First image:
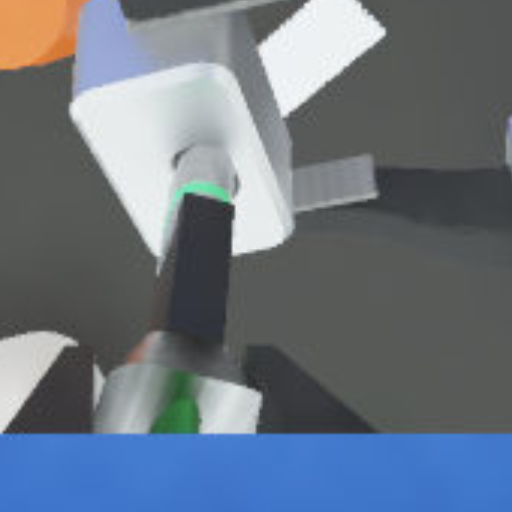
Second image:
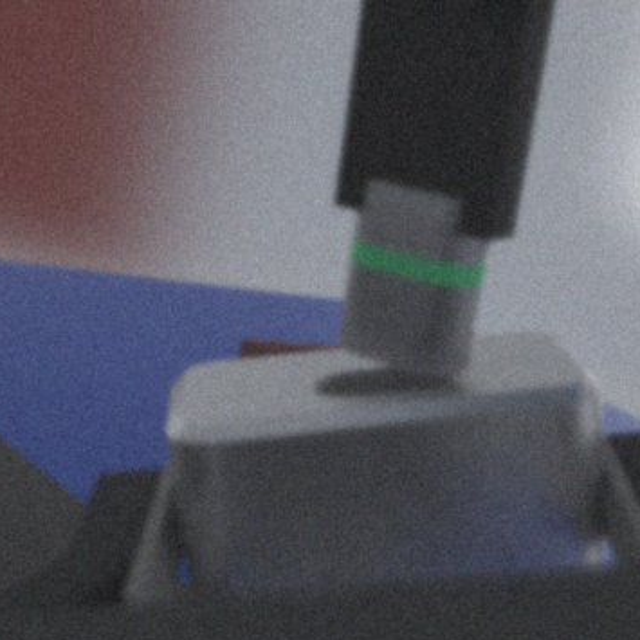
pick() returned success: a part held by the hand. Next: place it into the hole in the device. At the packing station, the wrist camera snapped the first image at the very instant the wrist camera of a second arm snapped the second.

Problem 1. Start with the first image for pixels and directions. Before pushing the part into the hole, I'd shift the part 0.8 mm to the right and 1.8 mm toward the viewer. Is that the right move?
Not yet. That move goes the wrong way. Swing the part's tail end 4.1° to the right and 12.4° away from the viewer, pivoting on its leading end. Turn it 33.1° anticlockwise, as seen from its tail end. Shift the part 0.8 mm to the right and 1.8 mm away from the viewer. Then push it straight in.

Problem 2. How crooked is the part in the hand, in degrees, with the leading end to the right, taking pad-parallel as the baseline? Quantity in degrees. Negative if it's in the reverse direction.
7.7

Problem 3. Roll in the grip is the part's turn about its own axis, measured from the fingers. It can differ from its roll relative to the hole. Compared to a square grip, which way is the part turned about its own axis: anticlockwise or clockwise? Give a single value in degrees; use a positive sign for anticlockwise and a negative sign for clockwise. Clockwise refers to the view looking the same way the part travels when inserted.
-12.2
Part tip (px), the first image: (200, 180)
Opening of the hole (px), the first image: (206, 178)
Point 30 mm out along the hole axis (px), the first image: (206, 370)
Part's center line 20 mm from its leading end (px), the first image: (188, 283)
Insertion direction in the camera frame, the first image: [0.05, -0.88, 0.48]
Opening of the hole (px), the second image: (383, 380)
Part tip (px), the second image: (402, 357)
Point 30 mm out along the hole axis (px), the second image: (355, 35)
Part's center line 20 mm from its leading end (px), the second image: (437, 135)
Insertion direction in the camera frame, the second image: [0.05, 0.94, 0.35]
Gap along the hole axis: 1.9 mm
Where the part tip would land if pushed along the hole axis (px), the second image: (403, 377)
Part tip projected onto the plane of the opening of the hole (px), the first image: (201, 169)
